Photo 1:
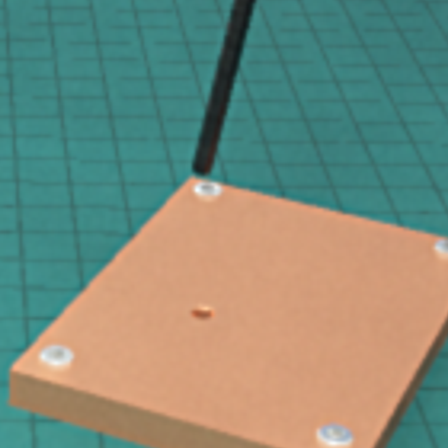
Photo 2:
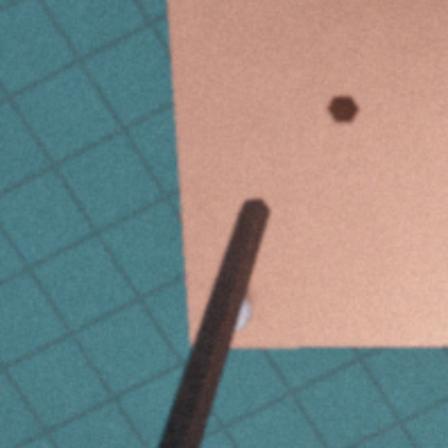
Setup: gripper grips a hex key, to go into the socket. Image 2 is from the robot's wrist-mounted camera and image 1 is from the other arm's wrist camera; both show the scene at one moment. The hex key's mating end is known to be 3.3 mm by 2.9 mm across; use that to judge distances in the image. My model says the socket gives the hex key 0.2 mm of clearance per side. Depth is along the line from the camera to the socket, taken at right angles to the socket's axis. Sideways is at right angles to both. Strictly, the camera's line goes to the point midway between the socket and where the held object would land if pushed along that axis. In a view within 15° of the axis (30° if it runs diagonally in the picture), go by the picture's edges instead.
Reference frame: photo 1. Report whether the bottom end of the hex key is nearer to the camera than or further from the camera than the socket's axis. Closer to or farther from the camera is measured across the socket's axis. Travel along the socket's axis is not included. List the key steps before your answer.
Photo 1: tip at (201, 171), socket at (202, 312)
Photo 2: tip at (254, 210), socket at (342, 109)
Let g be the gap along the axis, d the offset away from photo 1's camera, and s the offset to the right in photo 1
s ≈ -2.7 mm
In photo 1 it looks 22.2 mm out along the axis: 0.87 g + 0.5 d = 22.2
In photo 2 it looks 12.4 mm out along the axis: 0.48 g - 0.61 d - 0.64 s = 12.4
Solving: g = 24.5 mm, d = 1.8 mm
Answer: further
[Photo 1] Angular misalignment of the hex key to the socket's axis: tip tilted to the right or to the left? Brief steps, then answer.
Tip at (201, 171)
20 mm back along its center line: (230, 55)
If it were straight, that would be at (213, 51)
The difference has a component of 17.0 px to the right
At about 6.63 px/mm, that's 17.0 / 6.63 = 2.6 mm
Its tail end leans asin(2.6 / 20) = 7° that way, so its tip points to the left
Answer: left
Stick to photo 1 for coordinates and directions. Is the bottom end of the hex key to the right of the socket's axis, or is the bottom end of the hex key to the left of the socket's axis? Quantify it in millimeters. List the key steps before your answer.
Tip at (201, 171), socket at (202, 312)
Gap along the axis ≈ 24.6 mm
Pushed straight in, it lands at (186, 305)
Its miss has a component of 16.4 px to the left
Scale that way ≈ 6.03 px/mm
Offset = 16.4 / 6.03 = 2.7 mm
Answer: 2.7 mm left
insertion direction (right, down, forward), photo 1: [-0.03, 0.81, 0.59]
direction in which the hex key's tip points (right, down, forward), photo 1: [-0.15, 0.76, 0.63]
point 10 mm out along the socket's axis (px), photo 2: (321, 149)
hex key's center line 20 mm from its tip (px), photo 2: (216, 329)
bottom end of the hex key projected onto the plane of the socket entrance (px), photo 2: (316, 103)
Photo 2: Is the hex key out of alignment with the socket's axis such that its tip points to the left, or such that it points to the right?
left
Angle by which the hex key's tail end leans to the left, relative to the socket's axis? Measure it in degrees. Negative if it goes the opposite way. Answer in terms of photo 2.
-6
